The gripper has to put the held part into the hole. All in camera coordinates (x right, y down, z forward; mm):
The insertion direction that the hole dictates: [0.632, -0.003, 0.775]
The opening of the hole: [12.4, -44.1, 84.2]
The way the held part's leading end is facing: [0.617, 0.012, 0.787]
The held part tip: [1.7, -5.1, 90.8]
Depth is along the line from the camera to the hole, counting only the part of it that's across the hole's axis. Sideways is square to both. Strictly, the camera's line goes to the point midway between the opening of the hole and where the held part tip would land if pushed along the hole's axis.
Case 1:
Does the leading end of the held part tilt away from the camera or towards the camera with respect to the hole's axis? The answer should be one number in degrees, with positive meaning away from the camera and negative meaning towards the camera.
0.6
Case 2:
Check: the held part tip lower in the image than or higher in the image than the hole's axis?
lower
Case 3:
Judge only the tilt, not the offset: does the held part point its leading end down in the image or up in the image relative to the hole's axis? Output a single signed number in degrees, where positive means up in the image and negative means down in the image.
-1.3
